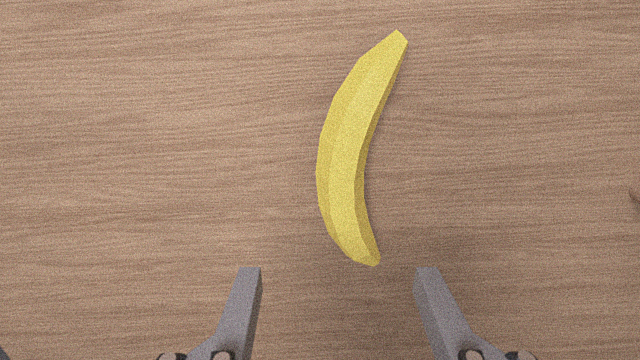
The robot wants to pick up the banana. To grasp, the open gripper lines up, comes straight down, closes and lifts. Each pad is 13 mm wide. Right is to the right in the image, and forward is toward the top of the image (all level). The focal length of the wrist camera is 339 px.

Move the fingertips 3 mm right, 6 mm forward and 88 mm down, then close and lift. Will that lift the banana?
Yes
